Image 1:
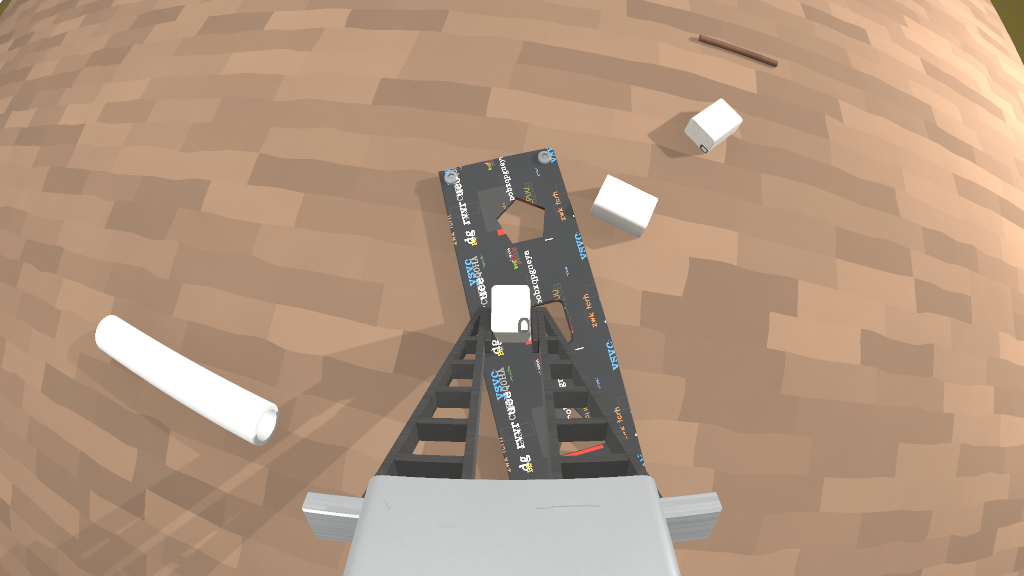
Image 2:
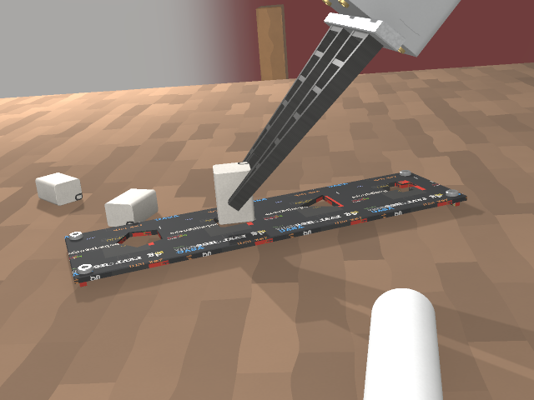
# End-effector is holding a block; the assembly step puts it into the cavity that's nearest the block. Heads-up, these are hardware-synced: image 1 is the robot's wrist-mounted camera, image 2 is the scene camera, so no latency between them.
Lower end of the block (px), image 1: [514, 321]
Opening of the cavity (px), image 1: [550, 323]
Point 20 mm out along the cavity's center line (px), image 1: [554, 314]
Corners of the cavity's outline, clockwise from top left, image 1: [528, 307], [561, 299], [573, 340], [539, 349]
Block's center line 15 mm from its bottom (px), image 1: [512, 314]
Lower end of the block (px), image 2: [236, 217]
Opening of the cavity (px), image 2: [234, 219]
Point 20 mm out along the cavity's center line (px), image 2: [231, 182]
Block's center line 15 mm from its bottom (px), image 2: [233, 189]
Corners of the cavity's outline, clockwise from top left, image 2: [213, 218], [246, 211], [256, 220], [221, 227]
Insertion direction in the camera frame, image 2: [0.08, 0.94, 0.32]
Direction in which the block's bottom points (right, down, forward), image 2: [0.07, 0.93, 0.37]
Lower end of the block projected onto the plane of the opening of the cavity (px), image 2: [237, 229]
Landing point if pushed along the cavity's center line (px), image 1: [514, 324]
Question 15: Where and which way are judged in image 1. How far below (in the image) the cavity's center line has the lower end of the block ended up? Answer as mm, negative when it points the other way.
0
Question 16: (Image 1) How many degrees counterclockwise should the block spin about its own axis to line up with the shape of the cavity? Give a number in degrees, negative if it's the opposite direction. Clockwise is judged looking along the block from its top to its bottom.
14
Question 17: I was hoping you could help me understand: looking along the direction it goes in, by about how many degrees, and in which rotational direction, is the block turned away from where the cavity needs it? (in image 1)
14° clockwise
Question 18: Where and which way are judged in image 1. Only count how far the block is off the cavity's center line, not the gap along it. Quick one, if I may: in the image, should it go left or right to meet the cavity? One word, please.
right
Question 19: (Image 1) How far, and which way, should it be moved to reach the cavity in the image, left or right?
16 mm right
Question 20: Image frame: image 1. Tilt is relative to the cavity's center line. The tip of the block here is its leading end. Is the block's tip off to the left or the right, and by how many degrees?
The right, 3°
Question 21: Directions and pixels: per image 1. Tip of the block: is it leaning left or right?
Right.
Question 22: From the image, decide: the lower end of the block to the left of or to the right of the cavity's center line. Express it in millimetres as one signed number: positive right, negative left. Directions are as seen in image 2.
1
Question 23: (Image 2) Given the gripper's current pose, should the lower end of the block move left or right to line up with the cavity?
Left
